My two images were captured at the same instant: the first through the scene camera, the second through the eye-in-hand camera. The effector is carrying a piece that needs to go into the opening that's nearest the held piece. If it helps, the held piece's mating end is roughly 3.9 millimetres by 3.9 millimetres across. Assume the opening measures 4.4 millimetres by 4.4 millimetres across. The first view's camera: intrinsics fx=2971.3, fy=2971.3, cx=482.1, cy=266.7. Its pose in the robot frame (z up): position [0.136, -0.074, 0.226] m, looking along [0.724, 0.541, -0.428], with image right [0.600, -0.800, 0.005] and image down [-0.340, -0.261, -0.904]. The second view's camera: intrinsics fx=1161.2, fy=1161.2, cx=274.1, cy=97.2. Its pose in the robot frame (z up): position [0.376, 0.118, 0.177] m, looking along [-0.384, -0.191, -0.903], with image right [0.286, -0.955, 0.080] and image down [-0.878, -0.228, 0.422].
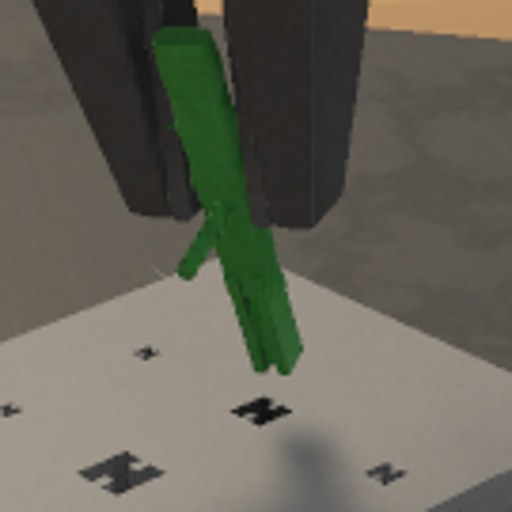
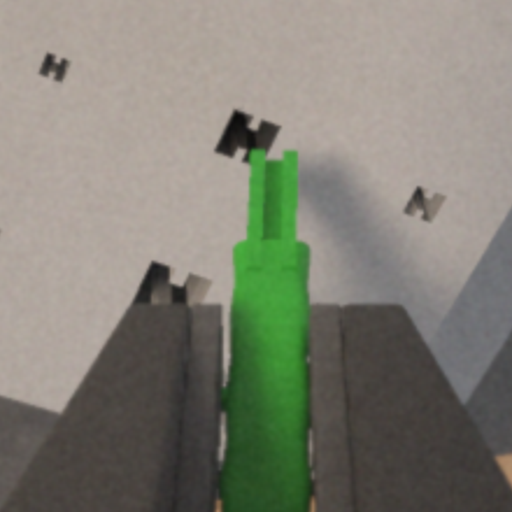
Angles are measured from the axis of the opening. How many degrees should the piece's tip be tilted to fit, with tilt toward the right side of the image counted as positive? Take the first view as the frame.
-12°

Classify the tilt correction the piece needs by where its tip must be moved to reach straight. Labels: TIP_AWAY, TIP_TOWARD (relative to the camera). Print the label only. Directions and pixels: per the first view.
TIP_TOWARD

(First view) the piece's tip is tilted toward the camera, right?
no

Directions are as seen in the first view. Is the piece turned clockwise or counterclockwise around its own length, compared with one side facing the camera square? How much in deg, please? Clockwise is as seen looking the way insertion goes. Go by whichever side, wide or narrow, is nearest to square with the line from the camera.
Unclear from this view: probably between 38° clockwise and 7° counterclockwise. I'd look again from closer, or from another side.

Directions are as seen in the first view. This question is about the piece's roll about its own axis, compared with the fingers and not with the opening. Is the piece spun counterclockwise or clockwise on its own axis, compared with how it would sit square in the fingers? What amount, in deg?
0°

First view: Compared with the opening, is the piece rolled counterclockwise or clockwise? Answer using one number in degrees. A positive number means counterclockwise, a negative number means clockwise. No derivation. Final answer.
25

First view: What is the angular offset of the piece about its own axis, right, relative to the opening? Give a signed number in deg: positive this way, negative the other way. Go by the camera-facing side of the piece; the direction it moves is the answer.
25
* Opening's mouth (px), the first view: (261, 411)
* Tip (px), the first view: (279, 361)
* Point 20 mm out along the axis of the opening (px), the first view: (256, 228)
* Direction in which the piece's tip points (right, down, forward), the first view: [0.18, 0.76, 0.62]
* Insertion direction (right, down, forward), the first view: [-0.01, 0.90, 0.43]
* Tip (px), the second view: (274, 165)
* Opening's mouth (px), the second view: (247, 139)
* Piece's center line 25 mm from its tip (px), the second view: (267, 425)
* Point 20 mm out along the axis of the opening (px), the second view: (263, 263)
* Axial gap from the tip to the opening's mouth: 5.7 mm
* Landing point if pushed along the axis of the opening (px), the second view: (269, 135)
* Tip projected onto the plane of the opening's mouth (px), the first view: (280, 412)
